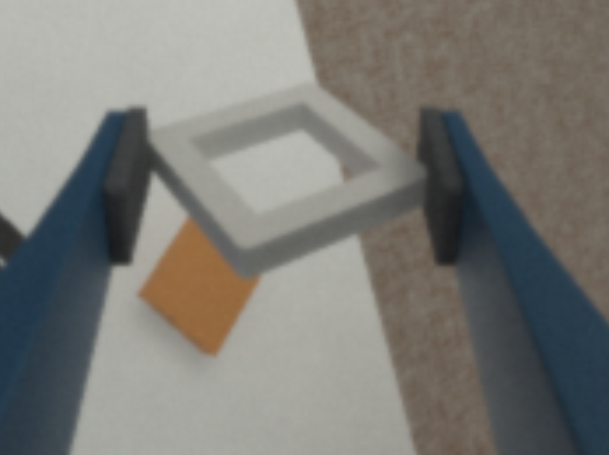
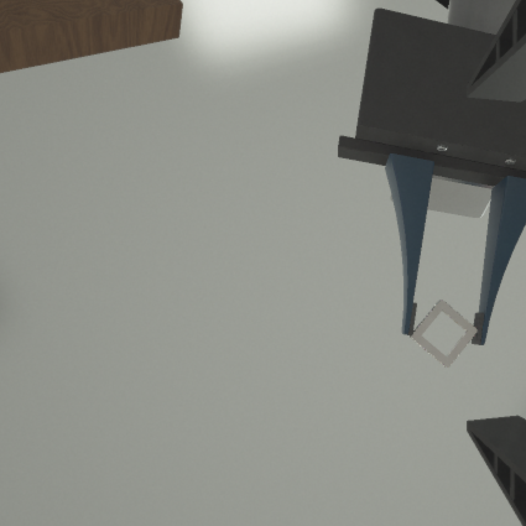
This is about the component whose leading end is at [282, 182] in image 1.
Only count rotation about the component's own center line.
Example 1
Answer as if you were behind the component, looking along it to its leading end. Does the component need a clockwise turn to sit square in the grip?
yes
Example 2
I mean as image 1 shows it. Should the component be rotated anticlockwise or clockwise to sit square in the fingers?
clockwise
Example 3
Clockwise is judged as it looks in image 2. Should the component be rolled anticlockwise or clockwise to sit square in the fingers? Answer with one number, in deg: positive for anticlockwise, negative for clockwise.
+32.0
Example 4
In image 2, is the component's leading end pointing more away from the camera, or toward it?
toward
